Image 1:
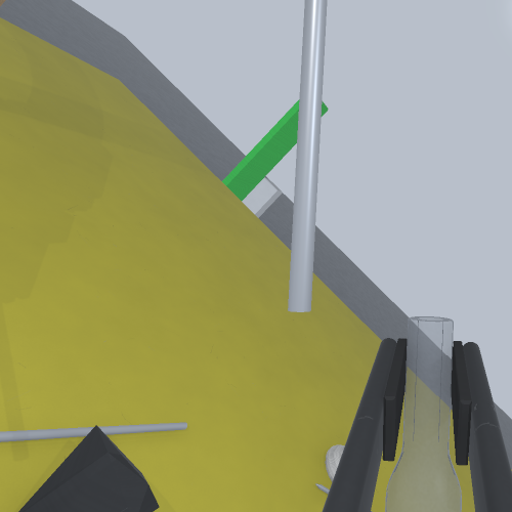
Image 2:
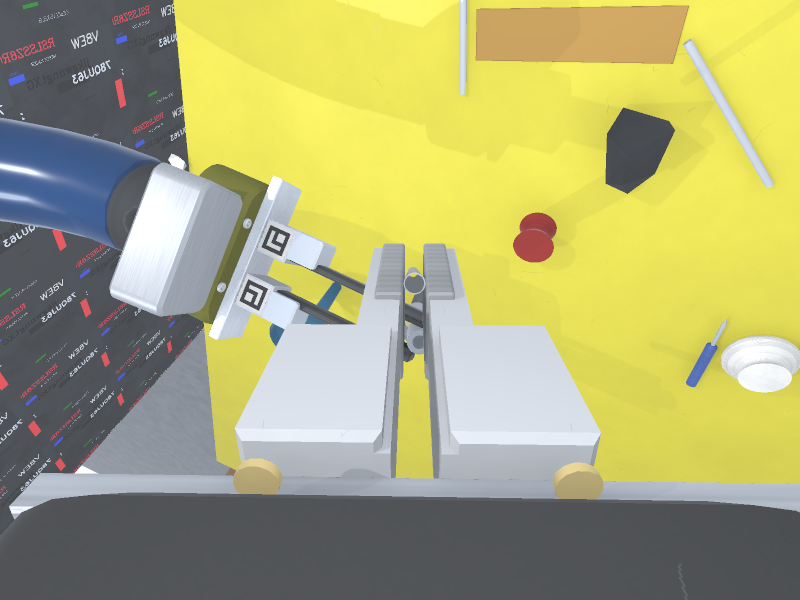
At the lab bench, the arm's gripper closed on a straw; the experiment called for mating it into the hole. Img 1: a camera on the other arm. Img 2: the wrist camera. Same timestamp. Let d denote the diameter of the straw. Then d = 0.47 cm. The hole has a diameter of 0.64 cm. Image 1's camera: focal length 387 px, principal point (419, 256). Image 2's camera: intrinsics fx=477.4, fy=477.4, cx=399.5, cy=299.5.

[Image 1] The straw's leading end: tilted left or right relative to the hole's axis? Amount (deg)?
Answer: 0°
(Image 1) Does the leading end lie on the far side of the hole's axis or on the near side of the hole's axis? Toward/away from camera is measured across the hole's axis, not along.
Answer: Near side
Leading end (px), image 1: (299, 310)
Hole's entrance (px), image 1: (430, 318)
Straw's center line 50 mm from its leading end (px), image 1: (311, 81)
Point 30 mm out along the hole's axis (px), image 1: (435, 200)
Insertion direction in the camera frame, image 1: [-0.04, 1.00, -0.04]
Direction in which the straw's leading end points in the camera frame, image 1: [-0.04, 1.00, -0.04]
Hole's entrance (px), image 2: (419, 342)
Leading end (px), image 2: (413, 272)
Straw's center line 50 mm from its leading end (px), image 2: (413, 275)
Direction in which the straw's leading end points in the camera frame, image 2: [0.02, -0.08, 1.00]
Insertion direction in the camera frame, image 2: [0.02, -0.08, 1.00]
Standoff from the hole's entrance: 2.3 mm
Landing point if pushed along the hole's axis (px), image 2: (413, 272)
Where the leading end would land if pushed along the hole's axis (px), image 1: (298, 321)
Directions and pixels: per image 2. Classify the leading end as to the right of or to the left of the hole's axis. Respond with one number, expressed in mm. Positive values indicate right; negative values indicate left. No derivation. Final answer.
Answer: -3.0
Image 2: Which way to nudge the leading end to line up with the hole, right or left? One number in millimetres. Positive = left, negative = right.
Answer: -3.0
